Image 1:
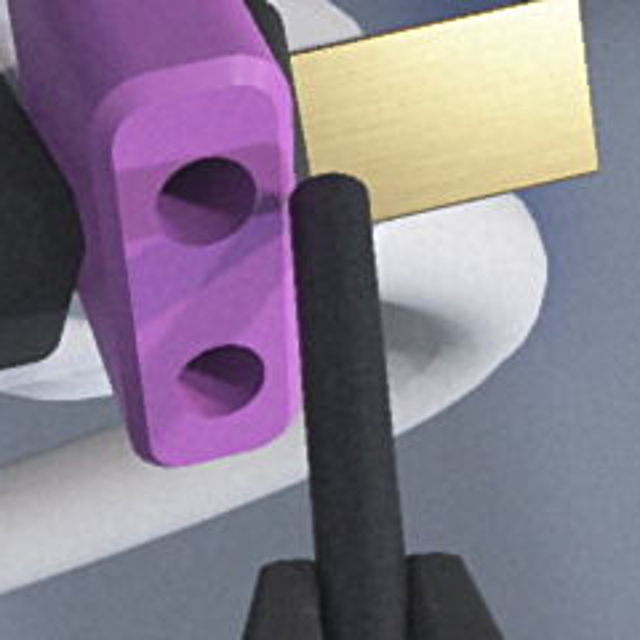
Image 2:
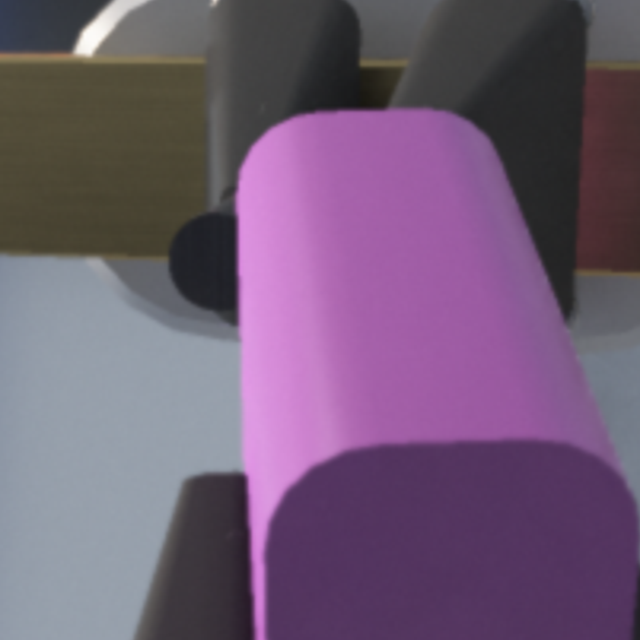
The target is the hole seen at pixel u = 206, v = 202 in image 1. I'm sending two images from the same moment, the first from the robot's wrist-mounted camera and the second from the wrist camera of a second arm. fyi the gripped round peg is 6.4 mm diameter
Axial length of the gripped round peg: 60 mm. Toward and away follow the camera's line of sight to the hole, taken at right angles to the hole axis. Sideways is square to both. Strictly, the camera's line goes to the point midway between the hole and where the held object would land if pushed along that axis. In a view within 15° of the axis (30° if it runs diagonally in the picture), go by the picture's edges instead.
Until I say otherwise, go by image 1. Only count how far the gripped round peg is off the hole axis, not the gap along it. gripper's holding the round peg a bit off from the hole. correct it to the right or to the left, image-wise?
to the left

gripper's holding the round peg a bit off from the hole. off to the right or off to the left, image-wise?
to the right

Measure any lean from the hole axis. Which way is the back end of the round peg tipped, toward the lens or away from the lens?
Away from the lens

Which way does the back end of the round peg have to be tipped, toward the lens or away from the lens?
Toward the lens

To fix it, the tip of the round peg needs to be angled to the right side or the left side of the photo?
It needs to be angled to the left side.

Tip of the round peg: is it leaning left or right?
Right.
